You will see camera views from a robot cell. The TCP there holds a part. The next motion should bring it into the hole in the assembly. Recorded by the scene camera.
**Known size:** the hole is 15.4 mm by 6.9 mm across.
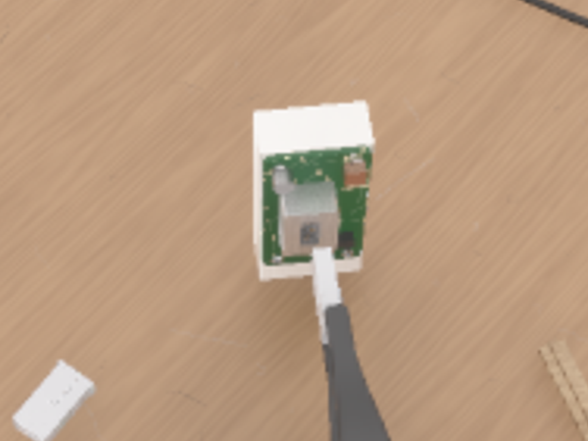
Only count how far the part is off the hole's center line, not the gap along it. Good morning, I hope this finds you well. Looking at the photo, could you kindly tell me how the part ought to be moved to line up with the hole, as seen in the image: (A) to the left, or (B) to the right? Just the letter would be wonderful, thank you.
A
